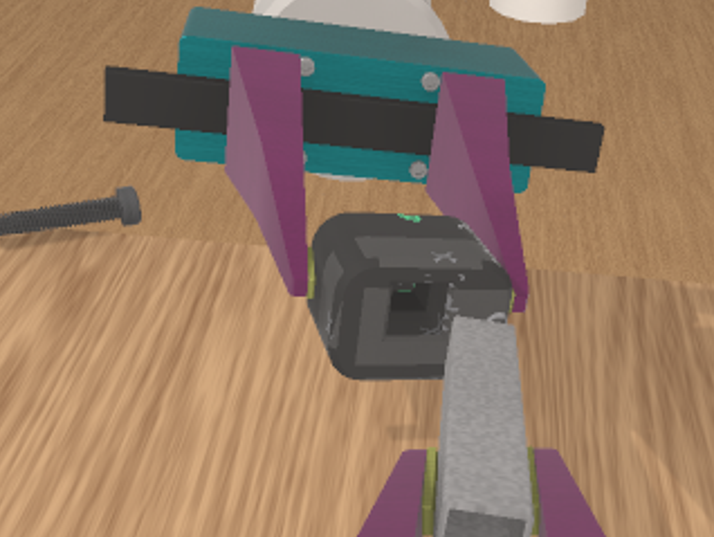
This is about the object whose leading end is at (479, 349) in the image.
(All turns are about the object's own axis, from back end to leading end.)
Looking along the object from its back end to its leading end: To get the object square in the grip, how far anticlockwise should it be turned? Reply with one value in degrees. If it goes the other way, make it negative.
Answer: 10

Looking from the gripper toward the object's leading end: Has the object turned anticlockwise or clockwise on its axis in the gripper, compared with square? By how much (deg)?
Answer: 10° clockwise

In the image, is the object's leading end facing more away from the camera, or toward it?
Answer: Away
